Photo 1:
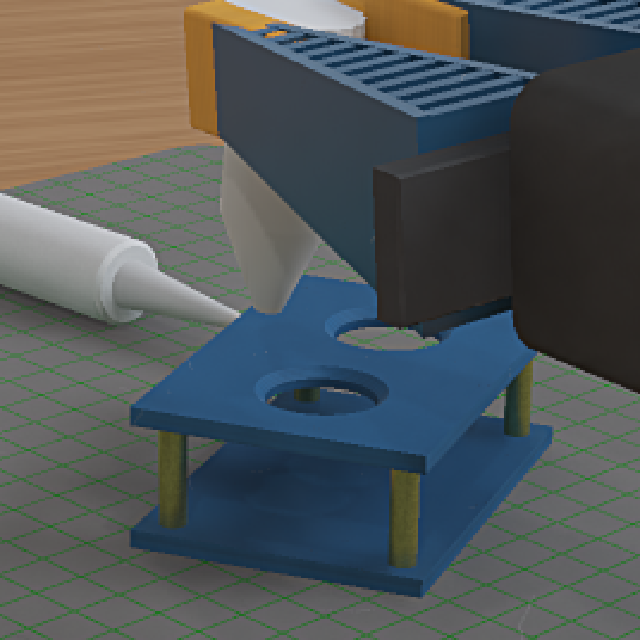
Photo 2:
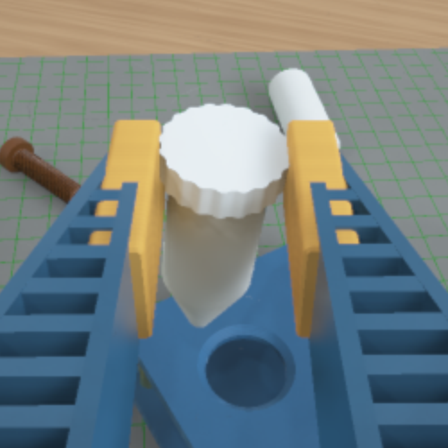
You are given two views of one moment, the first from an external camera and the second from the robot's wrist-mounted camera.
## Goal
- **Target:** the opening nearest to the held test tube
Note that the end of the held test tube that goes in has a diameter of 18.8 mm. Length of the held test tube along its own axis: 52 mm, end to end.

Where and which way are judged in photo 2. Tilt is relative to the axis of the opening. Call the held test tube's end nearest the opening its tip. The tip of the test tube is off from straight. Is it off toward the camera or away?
away
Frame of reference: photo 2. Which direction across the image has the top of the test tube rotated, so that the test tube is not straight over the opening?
Right
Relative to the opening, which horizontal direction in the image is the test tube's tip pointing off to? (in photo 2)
Left
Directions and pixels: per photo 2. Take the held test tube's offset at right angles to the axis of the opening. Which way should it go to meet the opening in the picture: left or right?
Right
